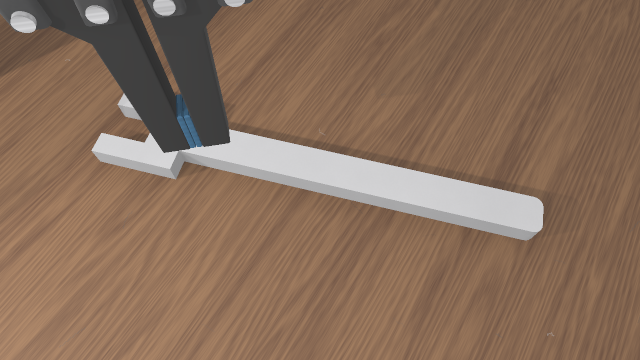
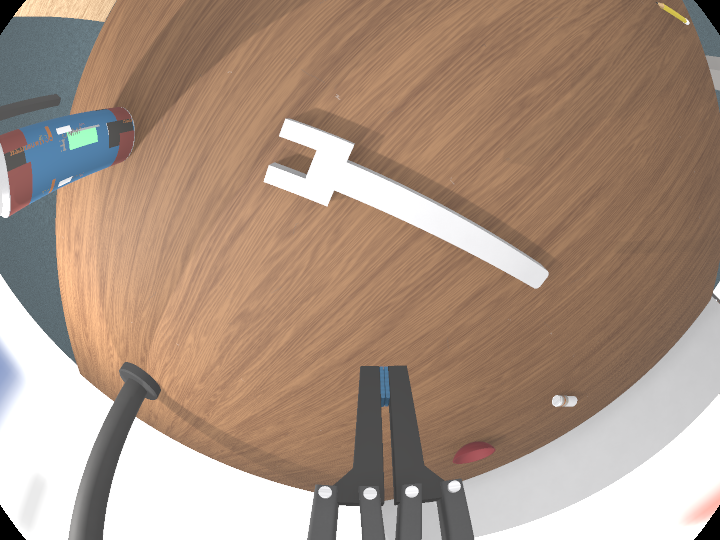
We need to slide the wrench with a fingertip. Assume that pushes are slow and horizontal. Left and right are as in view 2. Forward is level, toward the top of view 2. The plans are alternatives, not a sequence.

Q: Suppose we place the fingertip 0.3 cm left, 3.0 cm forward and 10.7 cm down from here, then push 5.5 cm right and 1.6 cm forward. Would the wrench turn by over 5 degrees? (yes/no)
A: no

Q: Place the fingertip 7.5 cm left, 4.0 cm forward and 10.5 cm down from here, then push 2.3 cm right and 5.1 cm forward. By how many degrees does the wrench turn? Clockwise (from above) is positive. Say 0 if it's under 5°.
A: 14

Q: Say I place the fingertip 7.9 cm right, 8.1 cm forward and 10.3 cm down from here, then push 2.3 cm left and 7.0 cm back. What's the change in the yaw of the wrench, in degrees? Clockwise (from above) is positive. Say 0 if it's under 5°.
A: 18

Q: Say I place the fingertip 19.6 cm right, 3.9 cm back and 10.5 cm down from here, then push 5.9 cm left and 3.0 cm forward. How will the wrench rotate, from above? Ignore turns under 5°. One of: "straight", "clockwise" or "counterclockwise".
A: straight

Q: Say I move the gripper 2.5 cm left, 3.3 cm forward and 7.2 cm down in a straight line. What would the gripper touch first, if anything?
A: Nothing

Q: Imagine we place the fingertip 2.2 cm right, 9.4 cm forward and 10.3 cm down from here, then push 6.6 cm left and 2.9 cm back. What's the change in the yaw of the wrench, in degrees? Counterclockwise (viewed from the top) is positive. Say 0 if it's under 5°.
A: 14

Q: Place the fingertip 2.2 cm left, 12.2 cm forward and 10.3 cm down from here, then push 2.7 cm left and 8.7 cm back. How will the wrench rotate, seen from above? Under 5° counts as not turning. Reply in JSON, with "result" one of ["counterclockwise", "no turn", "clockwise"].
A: {"result": "counterclockwise"}

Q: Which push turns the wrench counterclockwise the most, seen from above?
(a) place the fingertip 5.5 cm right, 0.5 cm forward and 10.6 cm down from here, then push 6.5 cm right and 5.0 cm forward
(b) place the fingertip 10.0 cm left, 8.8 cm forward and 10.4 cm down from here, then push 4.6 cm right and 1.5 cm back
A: (a)

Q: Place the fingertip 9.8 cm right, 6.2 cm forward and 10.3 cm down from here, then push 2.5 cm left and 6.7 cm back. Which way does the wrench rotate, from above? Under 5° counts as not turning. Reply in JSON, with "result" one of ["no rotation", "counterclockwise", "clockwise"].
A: {"result": "clockwise"}

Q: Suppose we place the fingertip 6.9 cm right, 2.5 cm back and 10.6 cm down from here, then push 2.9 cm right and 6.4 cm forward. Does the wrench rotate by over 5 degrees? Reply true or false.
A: true

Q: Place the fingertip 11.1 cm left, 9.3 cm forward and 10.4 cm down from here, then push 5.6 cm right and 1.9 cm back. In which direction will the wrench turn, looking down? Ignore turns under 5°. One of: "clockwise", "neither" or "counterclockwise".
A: neither

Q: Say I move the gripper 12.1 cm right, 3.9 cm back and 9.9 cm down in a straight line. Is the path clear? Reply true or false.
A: true

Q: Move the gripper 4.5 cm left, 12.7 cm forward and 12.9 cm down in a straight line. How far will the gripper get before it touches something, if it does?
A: About 14.2 cm
